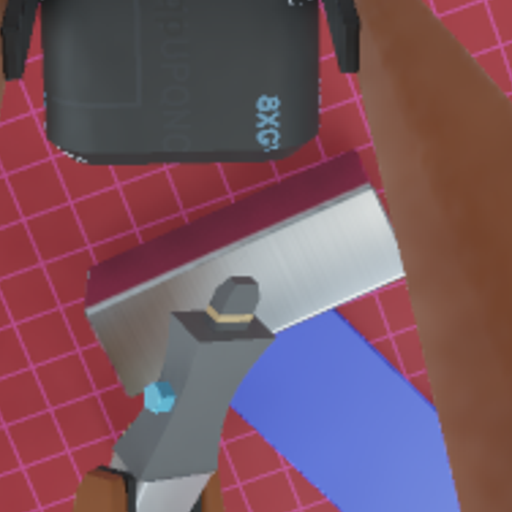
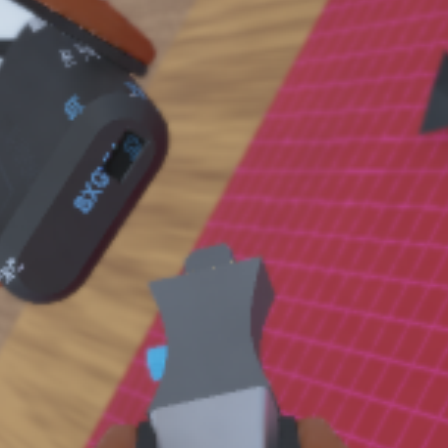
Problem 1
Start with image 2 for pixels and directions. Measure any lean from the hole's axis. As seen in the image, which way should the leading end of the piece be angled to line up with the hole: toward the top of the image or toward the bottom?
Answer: bottom
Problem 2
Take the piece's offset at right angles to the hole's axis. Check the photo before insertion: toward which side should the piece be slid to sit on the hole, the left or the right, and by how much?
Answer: The left, 5.1 mm
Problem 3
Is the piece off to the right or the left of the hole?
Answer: It's off to the right.
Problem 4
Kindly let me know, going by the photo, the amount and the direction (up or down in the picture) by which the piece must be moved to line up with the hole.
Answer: Up, 4.8 mm
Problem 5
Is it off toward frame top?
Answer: No
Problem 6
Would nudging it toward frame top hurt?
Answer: No
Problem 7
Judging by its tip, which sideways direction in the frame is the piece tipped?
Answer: Right
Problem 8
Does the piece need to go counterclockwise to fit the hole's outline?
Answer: Yes
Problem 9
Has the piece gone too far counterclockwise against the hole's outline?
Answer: No
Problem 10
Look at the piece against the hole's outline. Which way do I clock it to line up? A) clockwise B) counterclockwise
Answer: B
